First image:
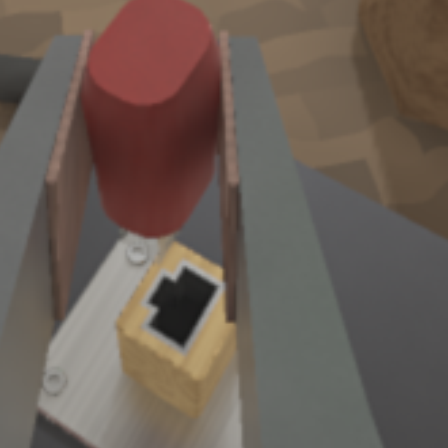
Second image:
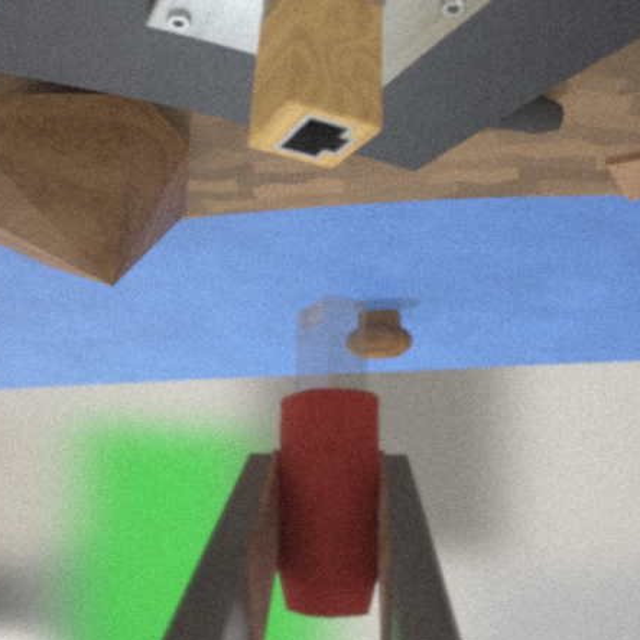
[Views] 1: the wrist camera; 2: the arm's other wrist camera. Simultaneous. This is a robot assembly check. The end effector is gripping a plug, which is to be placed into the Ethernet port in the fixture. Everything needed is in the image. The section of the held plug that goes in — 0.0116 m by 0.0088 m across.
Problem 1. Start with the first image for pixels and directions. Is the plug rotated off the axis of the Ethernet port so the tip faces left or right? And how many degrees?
right, 1 deg

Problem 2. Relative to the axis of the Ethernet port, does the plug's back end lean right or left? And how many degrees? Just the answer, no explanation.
left, 1 deg

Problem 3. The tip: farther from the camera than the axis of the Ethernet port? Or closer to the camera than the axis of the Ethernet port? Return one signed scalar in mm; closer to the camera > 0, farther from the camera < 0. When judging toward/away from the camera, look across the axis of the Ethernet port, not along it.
-2.5

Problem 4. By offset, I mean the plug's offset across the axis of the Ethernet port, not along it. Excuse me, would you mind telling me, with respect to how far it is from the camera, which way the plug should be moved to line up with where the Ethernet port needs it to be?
Nearer the camera

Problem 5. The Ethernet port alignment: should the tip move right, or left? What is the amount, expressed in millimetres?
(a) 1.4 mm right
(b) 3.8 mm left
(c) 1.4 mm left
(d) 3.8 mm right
d

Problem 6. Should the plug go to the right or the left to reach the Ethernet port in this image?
The right

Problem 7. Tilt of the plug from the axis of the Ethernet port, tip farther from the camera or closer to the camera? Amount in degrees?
farther, 1 deg

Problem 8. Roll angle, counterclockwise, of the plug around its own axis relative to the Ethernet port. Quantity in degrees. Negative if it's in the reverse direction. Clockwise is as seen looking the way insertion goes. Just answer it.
0

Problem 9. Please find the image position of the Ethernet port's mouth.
(184, 306)

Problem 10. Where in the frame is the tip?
(161, 221)

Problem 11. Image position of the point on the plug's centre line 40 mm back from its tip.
(152, 87)

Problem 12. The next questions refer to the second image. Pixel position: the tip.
(330, 306)

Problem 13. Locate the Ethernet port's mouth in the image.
(313, 138)

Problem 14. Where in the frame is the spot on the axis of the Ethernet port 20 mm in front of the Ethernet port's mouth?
(308, 244)

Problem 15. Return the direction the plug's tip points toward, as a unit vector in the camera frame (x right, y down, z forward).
[0.01, -0.98, 0.18]

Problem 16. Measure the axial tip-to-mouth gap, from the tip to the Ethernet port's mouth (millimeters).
29.9 mm

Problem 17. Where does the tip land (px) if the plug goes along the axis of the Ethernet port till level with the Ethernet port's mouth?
(335, 145)

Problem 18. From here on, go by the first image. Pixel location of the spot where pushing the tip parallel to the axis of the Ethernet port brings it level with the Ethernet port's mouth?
(162, 291)

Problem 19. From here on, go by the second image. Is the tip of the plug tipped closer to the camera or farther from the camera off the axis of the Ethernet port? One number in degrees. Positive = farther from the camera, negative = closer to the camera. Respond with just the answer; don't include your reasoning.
+1
